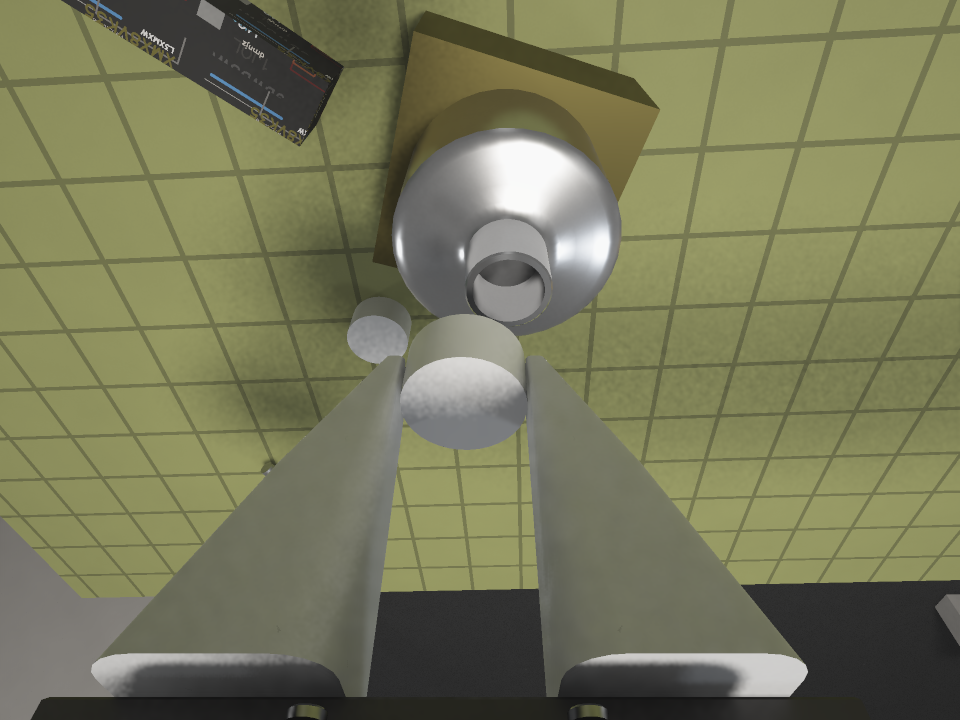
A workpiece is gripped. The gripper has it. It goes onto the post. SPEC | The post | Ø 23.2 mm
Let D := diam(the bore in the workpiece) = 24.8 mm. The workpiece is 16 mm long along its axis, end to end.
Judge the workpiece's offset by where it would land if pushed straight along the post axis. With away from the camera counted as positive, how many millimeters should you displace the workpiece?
-10.6 mm
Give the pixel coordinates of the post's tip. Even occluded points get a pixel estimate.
(508,291)
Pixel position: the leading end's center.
(466,361)
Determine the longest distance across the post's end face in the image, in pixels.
85 px
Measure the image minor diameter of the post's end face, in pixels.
72 px
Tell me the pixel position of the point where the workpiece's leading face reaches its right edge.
(524,361)
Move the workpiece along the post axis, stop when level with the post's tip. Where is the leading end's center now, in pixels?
(468,324)
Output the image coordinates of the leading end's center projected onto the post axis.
(510,327)
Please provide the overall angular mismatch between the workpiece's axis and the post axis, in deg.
1 deg
